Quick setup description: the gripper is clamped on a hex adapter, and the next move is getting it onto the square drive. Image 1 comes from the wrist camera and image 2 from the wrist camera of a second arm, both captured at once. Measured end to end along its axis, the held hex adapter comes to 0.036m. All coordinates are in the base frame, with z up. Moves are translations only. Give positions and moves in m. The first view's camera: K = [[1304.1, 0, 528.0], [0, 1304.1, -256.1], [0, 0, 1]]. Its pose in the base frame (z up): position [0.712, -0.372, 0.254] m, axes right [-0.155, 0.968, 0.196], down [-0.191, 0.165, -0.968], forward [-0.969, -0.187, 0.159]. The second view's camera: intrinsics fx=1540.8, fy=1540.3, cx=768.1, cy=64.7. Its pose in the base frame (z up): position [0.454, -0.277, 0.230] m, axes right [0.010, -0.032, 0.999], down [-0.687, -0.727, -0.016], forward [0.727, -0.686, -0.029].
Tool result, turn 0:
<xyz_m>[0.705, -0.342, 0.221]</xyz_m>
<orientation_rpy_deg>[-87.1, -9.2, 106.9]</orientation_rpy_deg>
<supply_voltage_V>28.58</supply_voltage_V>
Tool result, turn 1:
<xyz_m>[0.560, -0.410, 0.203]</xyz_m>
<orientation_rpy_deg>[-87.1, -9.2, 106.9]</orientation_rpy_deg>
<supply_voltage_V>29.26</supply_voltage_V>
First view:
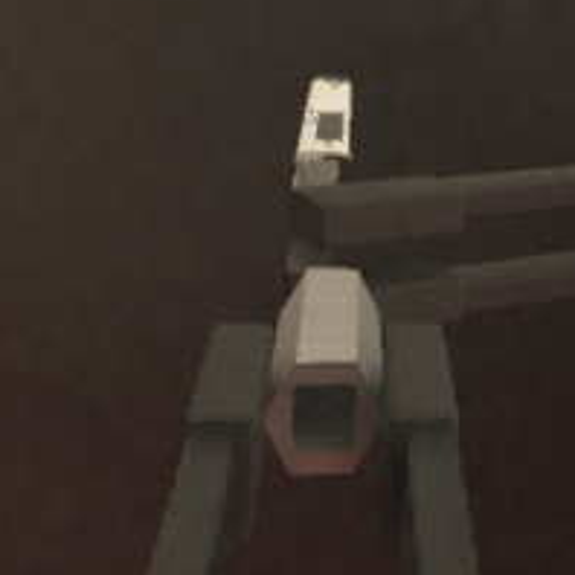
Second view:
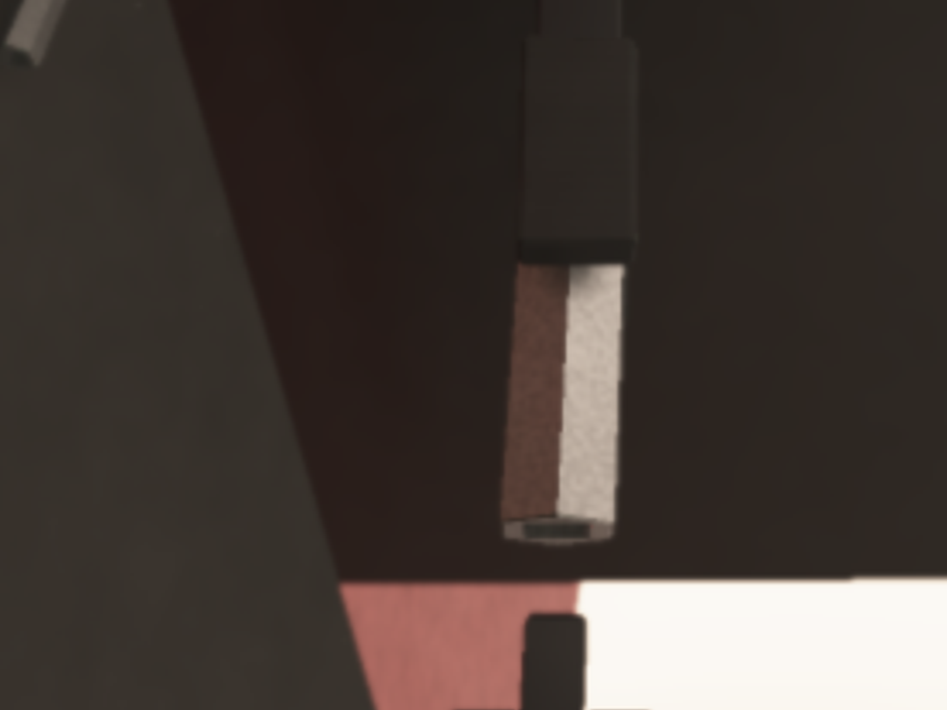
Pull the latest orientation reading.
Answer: [-87.1, -9.2, 106.9]
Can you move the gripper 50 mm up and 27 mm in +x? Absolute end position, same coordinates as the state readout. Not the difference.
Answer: [0.587, -0.410, 0.253]
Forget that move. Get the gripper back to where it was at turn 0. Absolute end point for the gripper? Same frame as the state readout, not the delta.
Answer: [0.705, -0.342, 0.221]
